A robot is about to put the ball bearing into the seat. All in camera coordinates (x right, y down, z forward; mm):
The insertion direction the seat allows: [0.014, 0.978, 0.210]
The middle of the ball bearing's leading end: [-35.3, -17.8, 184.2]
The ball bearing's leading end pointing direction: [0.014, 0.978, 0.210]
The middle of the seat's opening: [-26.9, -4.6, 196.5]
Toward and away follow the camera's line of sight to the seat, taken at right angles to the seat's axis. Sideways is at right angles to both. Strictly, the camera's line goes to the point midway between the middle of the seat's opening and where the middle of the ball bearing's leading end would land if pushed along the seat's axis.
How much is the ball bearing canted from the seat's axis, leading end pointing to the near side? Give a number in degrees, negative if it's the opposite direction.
0
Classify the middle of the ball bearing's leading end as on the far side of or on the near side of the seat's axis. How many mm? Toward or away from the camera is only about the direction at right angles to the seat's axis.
near side, 7.8 mm
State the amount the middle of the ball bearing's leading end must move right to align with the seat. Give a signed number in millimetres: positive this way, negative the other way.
9.6
